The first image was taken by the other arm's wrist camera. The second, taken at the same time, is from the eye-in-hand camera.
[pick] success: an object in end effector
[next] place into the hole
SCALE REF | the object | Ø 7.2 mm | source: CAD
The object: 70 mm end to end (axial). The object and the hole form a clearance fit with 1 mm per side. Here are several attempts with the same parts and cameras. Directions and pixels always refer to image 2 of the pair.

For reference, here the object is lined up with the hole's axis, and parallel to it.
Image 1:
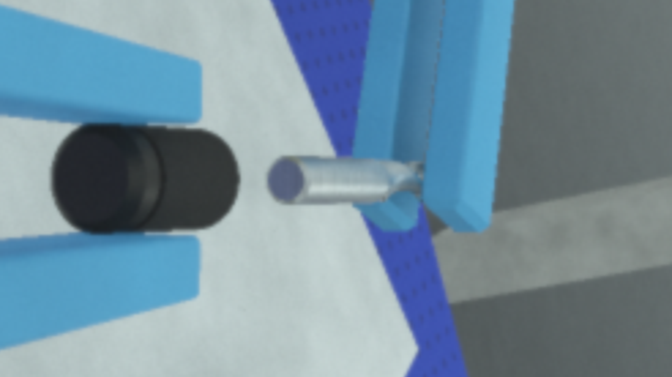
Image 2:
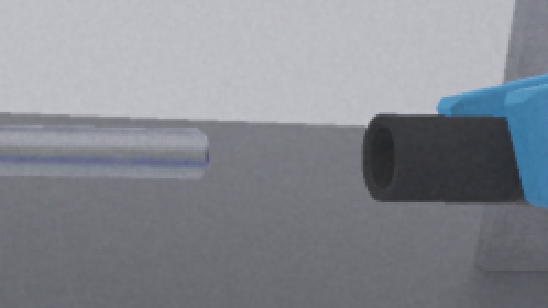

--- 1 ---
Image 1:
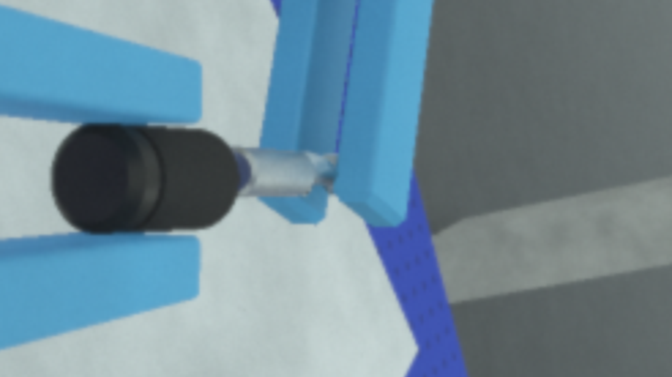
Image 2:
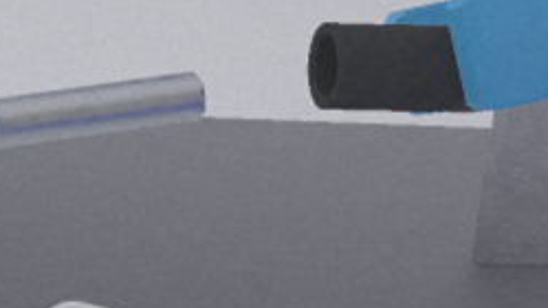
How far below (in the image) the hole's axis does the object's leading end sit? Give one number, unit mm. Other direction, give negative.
4.7
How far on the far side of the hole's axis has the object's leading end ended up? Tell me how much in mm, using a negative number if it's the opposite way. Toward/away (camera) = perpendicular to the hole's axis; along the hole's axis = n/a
-1.4
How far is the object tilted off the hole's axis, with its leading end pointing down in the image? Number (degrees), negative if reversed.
-9.1
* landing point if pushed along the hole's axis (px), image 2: (326, 97)
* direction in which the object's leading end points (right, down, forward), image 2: [0.99, -0.14, 0.11]
